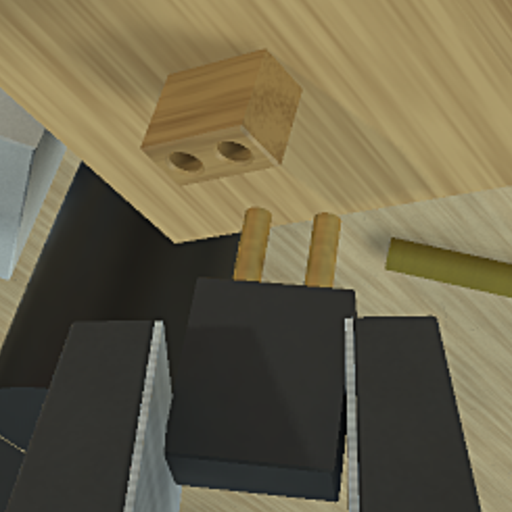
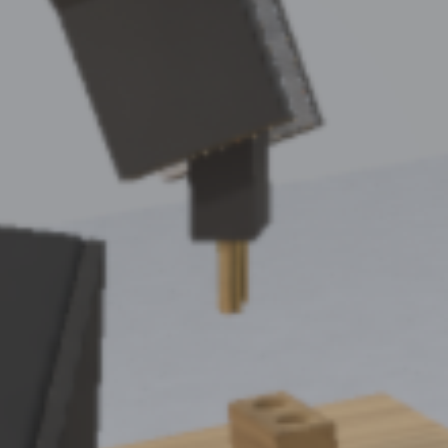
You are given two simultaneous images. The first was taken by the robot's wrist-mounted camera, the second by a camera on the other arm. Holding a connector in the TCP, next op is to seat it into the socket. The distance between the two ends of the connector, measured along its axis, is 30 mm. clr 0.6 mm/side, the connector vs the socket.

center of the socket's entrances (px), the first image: [208, 159]
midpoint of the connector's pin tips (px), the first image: [293, 216]
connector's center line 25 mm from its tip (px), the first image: [258, 431]
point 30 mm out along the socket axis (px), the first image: [135, 377]
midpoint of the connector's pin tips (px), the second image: [234, 307]
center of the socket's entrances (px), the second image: [280, 410]
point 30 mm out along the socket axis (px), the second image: [261, 194]
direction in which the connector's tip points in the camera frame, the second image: [0.04, 0.99, 0.15]
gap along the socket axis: 10.9 mm
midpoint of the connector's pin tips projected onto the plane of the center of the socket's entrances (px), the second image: [240, 381]
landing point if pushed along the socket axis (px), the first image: [313, 141]

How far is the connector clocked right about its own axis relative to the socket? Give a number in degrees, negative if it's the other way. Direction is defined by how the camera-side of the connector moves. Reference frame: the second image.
-30

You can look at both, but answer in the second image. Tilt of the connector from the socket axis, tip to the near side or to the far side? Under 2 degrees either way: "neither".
near side

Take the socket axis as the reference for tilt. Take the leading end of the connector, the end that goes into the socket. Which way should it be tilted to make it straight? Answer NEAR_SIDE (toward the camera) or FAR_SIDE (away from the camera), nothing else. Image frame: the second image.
FAR_SIDE

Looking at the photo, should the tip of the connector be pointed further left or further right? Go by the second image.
It should be pointed further right.

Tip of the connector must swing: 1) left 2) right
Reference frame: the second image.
2

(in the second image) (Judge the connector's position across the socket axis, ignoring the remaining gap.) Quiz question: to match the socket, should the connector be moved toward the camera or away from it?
Toward it

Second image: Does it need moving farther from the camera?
No.

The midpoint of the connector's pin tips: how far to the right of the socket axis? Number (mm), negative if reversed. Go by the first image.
11.8

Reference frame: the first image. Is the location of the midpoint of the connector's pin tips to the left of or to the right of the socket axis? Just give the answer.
right
